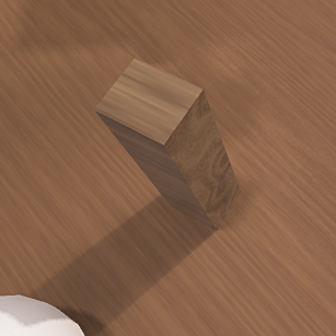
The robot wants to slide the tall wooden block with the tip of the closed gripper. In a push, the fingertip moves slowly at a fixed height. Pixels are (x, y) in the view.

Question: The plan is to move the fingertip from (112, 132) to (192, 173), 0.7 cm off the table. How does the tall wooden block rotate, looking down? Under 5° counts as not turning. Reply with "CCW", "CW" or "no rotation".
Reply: CW
